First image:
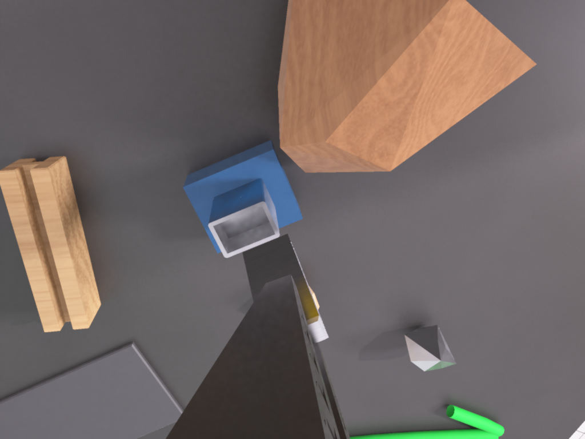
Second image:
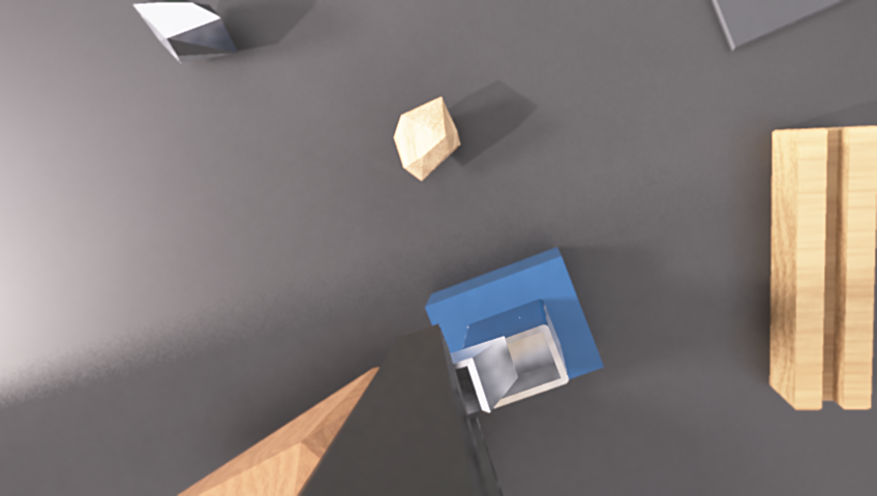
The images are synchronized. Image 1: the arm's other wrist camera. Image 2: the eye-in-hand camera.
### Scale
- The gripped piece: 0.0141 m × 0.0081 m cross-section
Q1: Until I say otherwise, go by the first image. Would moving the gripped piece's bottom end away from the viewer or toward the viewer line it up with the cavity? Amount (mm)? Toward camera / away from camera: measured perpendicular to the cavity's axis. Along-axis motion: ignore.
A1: toward, 3 mm

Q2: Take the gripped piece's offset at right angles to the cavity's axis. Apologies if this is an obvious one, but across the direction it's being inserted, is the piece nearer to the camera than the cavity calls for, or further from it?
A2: further

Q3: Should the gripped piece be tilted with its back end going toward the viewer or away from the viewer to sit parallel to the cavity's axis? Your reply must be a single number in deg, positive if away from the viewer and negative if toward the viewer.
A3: -10

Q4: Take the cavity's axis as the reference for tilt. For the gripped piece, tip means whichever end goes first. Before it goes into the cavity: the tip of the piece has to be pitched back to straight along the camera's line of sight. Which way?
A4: Away from the lens

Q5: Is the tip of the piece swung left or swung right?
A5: It's swung left.

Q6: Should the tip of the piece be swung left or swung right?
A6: It should be swung right.

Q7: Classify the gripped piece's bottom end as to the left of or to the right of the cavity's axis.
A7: right

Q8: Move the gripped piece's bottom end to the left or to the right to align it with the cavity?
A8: left
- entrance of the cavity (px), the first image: (244, 230)
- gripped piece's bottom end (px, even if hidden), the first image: (269, 251)
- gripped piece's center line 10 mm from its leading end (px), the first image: (275, 272)
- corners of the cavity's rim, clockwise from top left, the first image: (212, 226), (262, 205), (275, 234), (227, 253)
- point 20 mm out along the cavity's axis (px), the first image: (244, 259)
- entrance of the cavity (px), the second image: (514, 368)
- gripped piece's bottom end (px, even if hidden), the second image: (476, 367)
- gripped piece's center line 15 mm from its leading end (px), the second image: (461, 378)
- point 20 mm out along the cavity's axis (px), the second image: (514, 403)
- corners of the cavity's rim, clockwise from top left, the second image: (467, 358), (543, 331), (561, 378), (485, 404)
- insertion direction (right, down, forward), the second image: [0.10, -0.13, 0.99]
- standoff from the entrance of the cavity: 9 mm
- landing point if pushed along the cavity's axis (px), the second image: (479, 353)
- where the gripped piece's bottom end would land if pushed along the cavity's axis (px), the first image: (267, 238)
